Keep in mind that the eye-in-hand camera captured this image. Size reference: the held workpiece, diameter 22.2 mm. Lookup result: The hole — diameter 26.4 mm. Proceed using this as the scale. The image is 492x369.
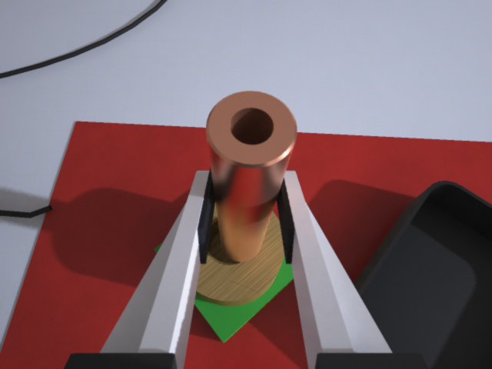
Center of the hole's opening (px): [229, 238]
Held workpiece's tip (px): [241, 241]
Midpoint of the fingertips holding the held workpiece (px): [246, 180]
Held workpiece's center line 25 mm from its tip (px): [242, 228]
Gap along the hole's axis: 1 mm
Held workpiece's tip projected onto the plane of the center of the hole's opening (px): [241, 242]
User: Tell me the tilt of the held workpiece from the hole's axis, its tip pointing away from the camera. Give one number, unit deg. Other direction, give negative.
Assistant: 1
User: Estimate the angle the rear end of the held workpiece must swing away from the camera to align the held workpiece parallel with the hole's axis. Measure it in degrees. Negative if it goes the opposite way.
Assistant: 1
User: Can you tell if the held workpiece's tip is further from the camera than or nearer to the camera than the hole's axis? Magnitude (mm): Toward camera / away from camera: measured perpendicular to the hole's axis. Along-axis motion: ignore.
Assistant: Nearer, 3 mm
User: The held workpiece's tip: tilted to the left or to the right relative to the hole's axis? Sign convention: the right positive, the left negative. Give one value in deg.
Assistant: -2
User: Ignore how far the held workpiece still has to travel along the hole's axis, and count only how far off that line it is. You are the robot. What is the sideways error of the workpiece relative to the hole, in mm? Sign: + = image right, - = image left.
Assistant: +6 mm
